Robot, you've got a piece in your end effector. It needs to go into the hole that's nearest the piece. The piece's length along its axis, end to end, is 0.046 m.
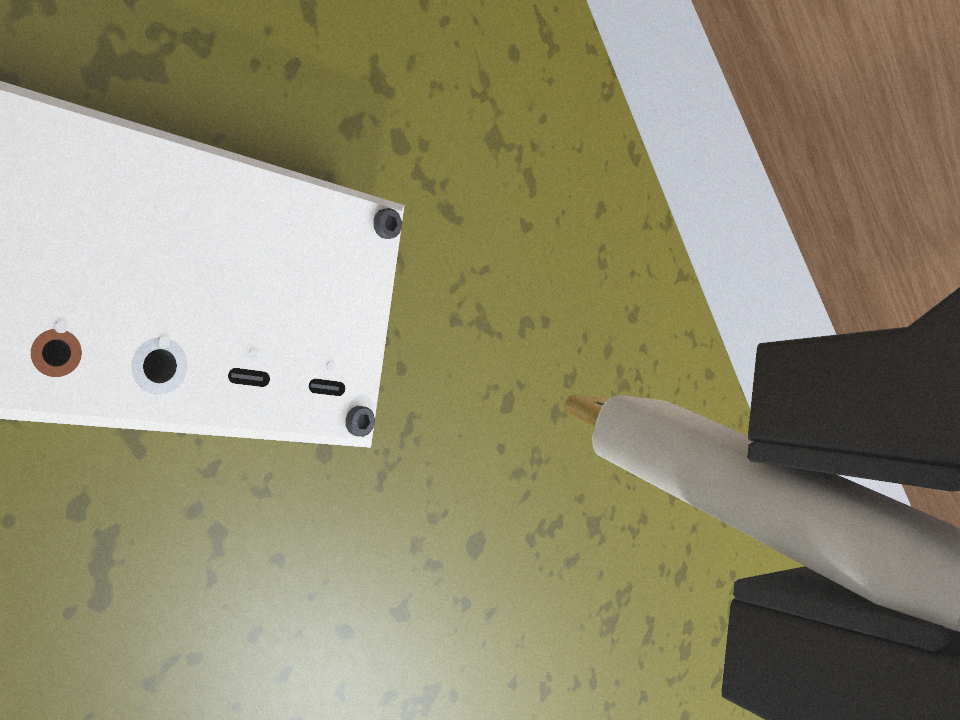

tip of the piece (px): (588, 405)
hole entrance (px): (249, 377)
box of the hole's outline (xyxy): [228, 367, 270, 386]
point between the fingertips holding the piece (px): (780, 516)
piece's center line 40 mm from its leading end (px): (915, 562)
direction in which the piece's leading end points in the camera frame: [-0.59, -0.29, 0.76]
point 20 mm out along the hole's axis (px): (304, 385)
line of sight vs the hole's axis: 28°
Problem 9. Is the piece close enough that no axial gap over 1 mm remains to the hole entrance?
no
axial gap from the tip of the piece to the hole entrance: 85.9 mm
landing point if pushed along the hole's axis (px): (243, 363)
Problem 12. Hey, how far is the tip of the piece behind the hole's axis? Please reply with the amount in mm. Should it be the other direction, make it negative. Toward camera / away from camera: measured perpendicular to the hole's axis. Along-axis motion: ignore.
-1.7
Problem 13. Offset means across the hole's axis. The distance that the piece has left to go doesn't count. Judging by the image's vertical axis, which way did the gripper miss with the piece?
Up
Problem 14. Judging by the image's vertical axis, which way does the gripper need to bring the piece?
Down
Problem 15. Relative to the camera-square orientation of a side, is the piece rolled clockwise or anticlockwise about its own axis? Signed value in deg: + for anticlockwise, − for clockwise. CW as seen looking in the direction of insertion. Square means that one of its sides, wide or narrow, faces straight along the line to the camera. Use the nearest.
+13
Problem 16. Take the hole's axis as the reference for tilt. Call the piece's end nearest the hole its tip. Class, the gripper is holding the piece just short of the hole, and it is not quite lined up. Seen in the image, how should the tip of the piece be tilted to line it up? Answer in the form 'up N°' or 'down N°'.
down 14°
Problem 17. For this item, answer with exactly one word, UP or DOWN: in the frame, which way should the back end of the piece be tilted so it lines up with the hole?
UP
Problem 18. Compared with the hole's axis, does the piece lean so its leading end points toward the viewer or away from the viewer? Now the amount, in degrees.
away, 2°
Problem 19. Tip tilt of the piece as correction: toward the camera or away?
As correction, the tip should be tilted 2° toward the camera.
